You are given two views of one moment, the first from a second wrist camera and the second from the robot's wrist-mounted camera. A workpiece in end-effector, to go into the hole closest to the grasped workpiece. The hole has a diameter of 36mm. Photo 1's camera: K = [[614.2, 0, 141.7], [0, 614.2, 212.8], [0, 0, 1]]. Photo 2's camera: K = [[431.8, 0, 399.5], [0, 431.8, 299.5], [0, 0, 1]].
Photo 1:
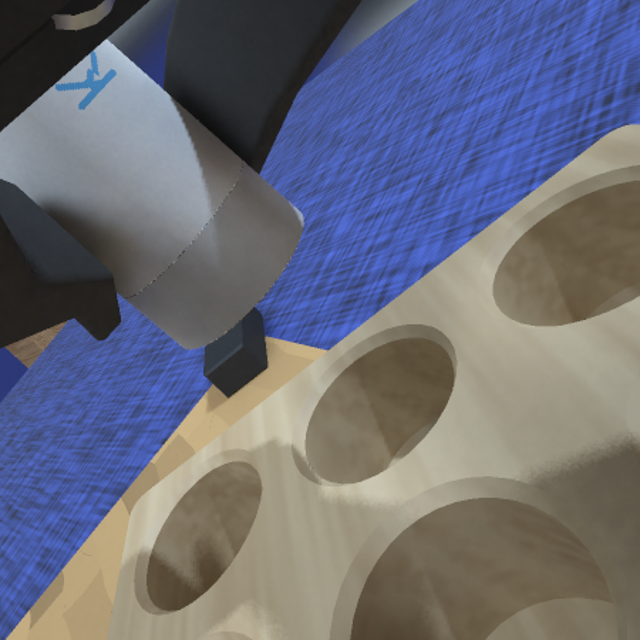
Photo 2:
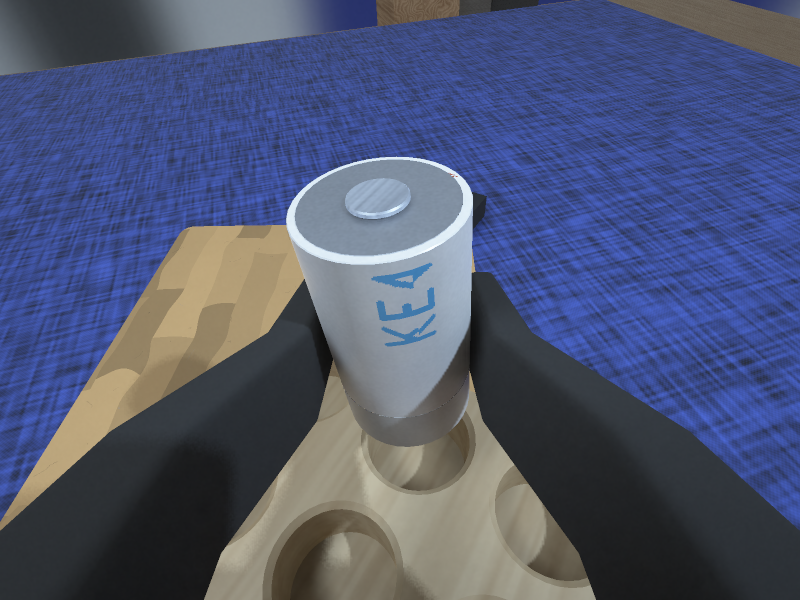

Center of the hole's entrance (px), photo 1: [367, 399]
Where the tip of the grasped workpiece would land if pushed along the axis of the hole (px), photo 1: [378, 414]
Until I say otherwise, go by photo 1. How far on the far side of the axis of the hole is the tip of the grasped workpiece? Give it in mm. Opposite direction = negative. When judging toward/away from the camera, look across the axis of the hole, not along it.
-6.2
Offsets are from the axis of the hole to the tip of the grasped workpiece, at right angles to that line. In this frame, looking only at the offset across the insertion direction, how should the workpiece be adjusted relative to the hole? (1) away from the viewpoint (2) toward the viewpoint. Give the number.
1
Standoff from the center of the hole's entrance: 38.4 mm
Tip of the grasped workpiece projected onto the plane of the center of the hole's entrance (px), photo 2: [411, 451]
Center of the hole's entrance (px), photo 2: [418, 435]
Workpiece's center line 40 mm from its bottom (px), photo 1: [74, 136]
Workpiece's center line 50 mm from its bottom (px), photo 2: [386, 249]
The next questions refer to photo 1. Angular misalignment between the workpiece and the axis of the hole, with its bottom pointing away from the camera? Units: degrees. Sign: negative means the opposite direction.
1
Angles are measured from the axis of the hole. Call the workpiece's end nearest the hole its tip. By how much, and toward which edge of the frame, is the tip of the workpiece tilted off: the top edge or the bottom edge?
4° toward the top edge
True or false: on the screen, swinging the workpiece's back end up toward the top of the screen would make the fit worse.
False
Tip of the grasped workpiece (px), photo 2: [408, 390]
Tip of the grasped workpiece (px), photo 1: [239, 278]
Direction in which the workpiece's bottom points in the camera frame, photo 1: [0.75, 0.64, 0.12]
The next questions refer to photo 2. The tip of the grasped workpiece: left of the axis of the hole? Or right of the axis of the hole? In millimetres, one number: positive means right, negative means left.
-2.4
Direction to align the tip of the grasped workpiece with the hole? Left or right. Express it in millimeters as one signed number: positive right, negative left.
2.4
